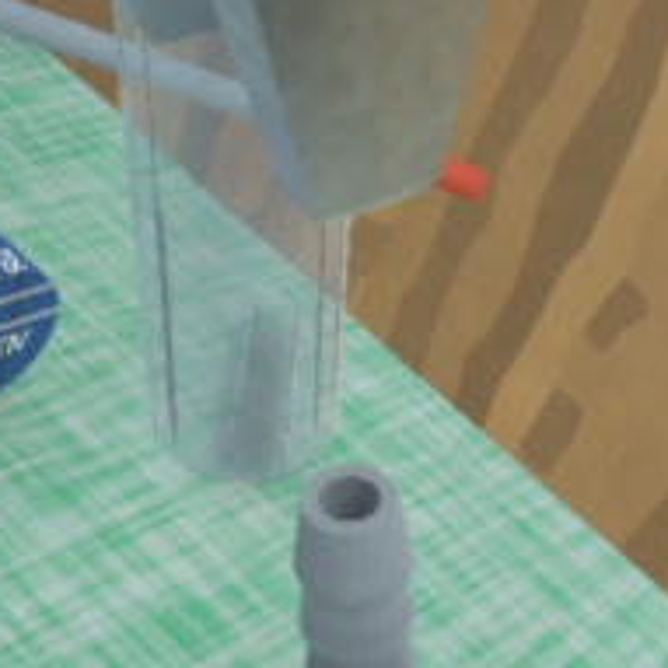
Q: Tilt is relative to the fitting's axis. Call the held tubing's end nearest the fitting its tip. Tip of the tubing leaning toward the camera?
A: No

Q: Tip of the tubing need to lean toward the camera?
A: Yes

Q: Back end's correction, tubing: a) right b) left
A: b

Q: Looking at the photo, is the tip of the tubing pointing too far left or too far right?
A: It's pointing too far left.

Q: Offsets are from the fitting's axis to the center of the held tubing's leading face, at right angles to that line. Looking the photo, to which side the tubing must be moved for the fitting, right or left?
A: Right

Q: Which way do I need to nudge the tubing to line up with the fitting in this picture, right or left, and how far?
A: Right, 6 mm

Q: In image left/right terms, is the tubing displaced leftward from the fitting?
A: Yes

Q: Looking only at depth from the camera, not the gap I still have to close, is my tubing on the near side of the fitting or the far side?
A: It's on the near side.

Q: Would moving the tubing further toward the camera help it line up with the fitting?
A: No

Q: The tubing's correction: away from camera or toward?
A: Away from the camera.
